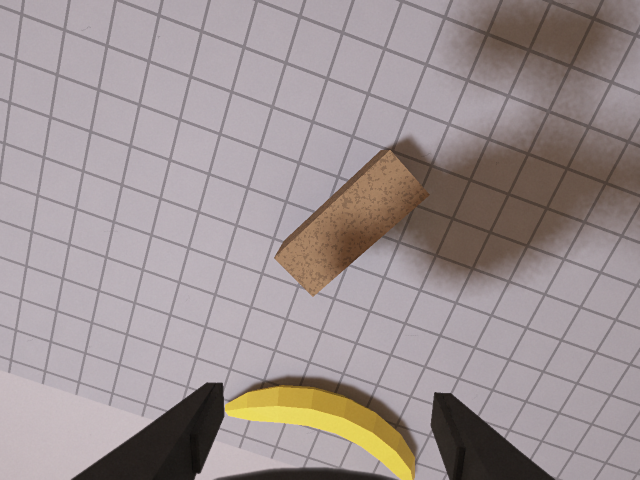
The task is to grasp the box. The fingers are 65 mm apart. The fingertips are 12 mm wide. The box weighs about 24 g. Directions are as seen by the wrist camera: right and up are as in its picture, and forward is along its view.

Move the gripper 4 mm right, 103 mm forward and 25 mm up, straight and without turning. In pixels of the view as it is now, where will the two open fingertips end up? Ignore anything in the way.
(276, 282) and (385, 286)

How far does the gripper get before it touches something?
All the way

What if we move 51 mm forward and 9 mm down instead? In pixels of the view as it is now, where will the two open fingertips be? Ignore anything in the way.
(253, 370) and (396, 376)

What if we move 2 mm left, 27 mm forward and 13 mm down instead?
(237, 401) and (405, 408)

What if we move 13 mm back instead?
(211, 419) and (446, 430)

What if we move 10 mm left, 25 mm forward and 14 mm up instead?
(214, 333) and (384, 340)

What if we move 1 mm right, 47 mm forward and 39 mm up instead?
(254, 265) and (401, 270)

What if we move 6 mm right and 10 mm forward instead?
(249, 386) and (440, 395)

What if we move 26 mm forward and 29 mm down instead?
(242, 444) and (410, 453)

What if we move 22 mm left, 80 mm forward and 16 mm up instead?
(223, 304) and (344, 309)
